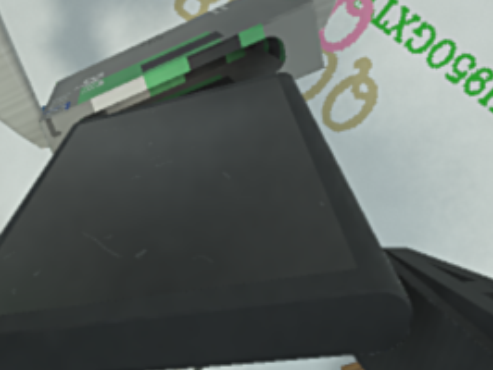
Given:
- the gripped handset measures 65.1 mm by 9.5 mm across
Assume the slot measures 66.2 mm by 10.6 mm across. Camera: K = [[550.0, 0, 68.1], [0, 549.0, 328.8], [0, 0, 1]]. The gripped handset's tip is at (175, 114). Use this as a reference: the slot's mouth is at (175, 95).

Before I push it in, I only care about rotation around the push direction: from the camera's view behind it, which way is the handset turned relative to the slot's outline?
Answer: Clockwise

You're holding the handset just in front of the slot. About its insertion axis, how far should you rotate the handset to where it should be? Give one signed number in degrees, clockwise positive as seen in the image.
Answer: -8°

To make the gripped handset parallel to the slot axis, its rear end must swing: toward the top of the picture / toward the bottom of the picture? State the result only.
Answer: up

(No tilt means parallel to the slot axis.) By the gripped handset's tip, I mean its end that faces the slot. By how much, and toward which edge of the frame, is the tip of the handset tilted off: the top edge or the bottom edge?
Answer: 3° toward the top edge

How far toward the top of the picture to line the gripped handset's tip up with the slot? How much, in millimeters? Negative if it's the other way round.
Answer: 3

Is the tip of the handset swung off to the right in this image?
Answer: Yes.

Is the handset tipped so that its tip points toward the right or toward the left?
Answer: Its tip points toward the right.

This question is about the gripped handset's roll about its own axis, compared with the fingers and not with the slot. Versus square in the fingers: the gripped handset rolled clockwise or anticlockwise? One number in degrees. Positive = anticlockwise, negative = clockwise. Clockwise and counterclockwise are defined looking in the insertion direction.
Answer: 16
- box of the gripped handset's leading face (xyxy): [70, 73, 295, 149]
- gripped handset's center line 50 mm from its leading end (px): (164, 177)
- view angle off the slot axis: 13 degrees

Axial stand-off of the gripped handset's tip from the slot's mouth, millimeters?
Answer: Hard to tell when looking along the axis: roughly 0 to 20 mm. A side view would settle it.
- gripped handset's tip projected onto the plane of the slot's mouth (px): (171, 104)
